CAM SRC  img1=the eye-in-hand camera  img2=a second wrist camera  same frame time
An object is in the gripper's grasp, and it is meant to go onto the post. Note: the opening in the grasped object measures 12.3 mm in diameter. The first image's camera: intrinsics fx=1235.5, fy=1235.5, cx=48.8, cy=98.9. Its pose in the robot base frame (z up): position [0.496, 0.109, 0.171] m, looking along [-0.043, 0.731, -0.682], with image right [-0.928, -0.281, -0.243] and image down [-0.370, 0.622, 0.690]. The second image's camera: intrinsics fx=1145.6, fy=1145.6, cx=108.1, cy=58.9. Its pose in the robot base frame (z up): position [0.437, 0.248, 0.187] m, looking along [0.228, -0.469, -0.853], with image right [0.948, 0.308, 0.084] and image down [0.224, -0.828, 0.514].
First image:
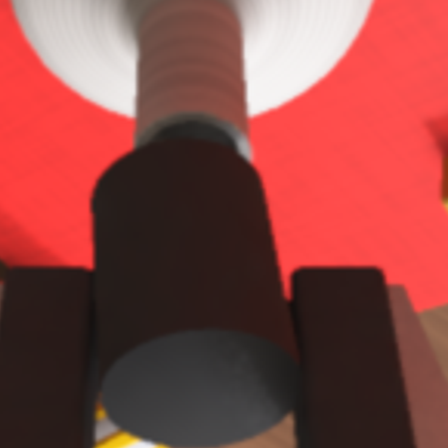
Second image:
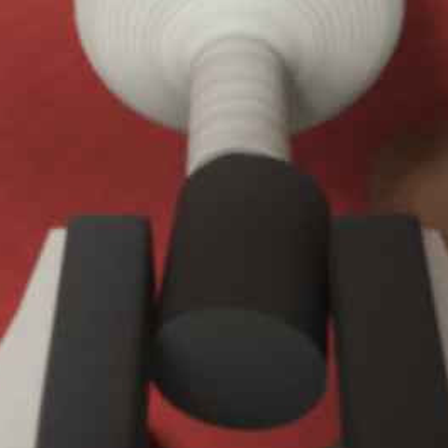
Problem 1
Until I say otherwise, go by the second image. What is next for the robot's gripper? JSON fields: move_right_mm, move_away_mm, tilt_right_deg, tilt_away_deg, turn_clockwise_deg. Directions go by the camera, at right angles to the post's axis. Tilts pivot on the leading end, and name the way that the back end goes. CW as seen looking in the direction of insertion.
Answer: {"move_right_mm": -1.3, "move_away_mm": 0.6, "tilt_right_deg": 5, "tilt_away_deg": 4, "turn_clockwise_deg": 0}
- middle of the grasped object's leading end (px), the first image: (176, 198)
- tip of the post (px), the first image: (191, 158)
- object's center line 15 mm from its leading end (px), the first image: (194, 340)
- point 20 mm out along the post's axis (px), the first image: (194, 332)
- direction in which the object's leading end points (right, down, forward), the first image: [-0.01, -0.66, 0.75]
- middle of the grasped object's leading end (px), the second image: (253, 212)
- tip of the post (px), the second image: (239, 184)
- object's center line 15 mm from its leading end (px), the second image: (240, 329)
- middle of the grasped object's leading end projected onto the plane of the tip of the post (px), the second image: (252, 179)
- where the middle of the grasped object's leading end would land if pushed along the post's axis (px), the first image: (176, 163)
